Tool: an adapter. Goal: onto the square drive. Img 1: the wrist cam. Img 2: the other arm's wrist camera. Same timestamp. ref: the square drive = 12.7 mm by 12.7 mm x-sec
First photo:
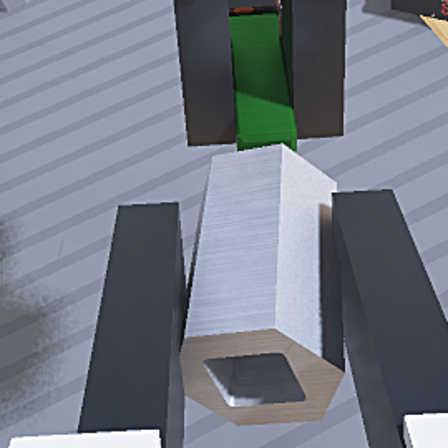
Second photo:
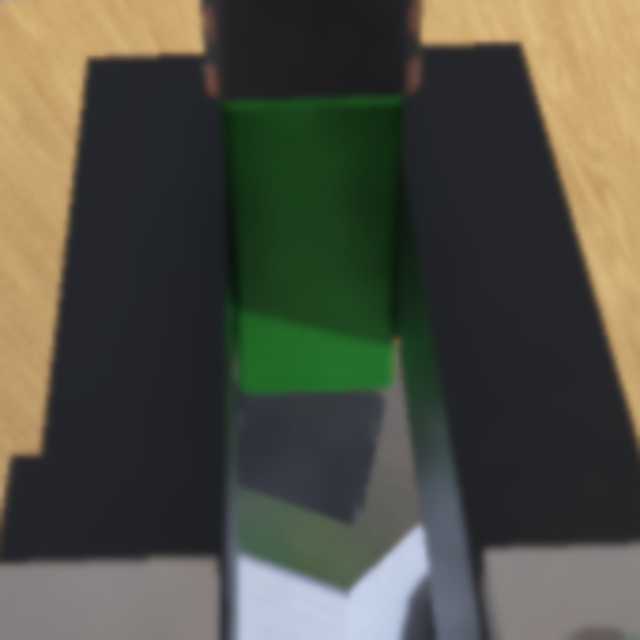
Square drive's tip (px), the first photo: [267, 155]
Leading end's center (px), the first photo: [266, 192]
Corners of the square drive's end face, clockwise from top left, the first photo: [242, 142], [293, 138], [292, 168], [243, 171]
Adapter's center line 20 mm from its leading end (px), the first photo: [261, 283]
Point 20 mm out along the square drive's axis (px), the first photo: [278, 244]
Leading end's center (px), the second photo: [299, 433]
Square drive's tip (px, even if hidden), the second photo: [311, 325]
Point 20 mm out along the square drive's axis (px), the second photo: [313, 453]
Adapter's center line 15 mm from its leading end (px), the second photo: [278, 552]
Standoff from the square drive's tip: 10.7 mm
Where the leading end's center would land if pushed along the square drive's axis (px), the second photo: [298, 362]
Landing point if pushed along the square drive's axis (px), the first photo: [261, 147]

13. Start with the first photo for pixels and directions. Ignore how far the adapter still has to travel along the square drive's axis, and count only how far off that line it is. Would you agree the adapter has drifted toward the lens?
Yes

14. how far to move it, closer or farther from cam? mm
farther, 3.3 mm

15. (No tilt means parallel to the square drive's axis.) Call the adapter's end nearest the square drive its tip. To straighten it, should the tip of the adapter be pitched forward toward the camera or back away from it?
The tip should be pitched forward toward the camera.

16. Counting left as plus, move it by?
-1.1 mm

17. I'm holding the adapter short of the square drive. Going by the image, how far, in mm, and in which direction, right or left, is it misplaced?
1.1 mm, left

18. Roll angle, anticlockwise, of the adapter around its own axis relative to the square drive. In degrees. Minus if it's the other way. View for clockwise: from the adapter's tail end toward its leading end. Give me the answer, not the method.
+17

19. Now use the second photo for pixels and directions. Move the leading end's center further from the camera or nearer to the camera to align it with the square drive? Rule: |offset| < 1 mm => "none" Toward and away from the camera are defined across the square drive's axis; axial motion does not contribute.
Further

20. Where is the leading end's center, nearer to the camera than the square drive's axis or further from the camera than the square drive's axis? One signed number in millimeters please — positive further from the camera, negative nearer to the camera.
-3.2

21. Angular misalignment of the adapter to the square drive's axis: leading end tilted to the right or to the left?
Right

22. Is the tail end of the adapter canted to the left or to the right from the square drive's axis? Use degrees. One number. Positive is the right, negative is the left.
-8

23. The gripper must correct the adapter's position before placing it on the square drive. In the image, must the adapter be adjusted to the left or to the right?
To the right

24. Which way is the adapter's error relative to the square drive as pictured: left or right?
Left
